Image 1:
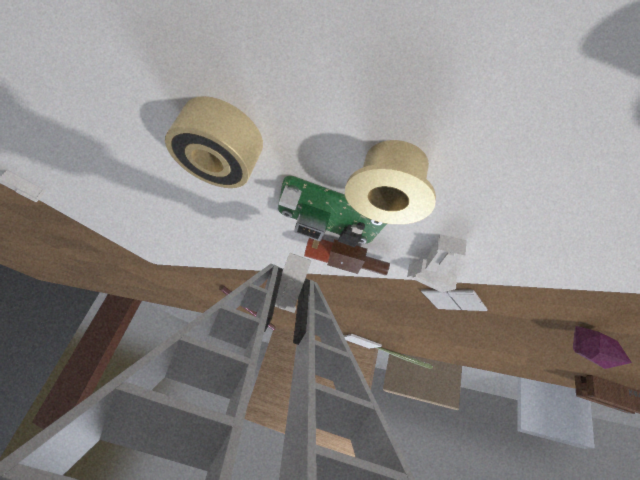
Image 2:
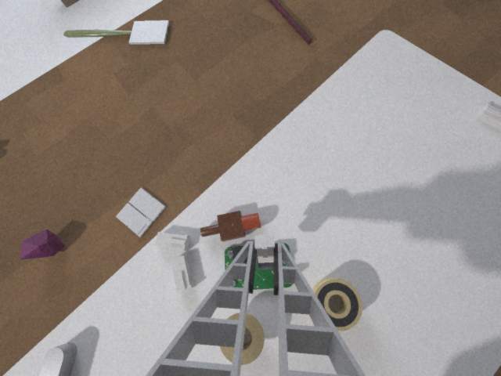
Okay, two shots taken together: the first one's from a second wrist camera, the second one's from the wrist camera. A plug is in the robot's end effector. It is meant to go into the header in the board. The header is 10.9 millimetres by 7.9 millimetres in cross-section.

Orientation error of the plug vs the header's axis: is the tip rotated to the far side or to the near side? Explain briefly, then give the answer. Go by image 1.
If it were straight, the plug would be seen about 68° from end-on
It's seen about 88° from end-on
Its tail end leans 88 - 68 = 20° to the far side, so its tip points to the near side
Answer: near side

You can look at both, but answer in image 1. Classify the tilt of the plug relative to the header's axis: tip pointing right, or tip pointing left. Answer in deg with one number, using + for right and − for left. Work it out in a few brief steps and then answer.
Tip at (300, 256)
20 mm back along its center line: (285, 297)
If it were straight, that would be at (286, 296)
The difference has a component of 1.4 px left
At about 2.25 px/mm, that's 1.4 / 2.25 = 0.6 mm
Its tail end leans asin(0.6 / 20) = 2° that way, so its tip points right
Answer: 2

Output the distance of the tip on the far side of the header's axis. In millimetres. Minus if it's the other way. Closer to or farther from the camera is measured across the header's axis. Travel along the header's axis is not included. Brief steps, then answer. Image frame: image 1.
Tip at (300, 256), header at (308, 232)
Gap along the axis ≈ 12.2 mm
Pushed straight in, it lands at (307, 234)
Its miss has a component of 1.8 px to the far side
Scale that way ≈ 0.94 px/mm
Offset = 1.8 / 0.94 = 1.9 mm
Answer: 1.9

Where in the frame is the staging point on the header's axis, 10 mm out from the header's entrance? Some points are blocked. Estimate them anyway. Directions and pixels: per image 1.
(302, 250)

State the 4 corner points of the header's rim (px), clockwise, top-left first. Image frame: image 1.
(299, 225), (321, 232), (317, 239), (296, 232)

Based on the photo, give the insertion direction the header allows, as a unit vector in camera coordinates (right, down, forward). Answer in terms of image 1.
[0.27, -0.86, 0.44]

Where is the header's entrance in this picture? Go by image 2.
(266, 260)

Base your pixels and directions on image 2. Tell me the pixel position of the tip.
(265, 257)

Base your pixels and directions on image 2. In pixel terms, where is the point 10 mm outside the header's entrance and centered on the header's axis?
(266, 260)

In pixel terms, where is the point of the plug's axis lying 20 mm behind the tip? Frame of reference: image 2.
(264, 244)

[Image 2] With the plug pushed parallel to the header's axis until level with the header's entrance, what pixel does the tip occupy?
(266, 258)

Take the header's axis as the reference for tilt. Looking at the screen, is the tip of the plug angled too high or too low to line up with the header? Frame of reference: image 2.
Too low

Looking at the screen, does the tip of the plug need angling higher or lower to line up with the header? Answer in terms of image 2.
Higher
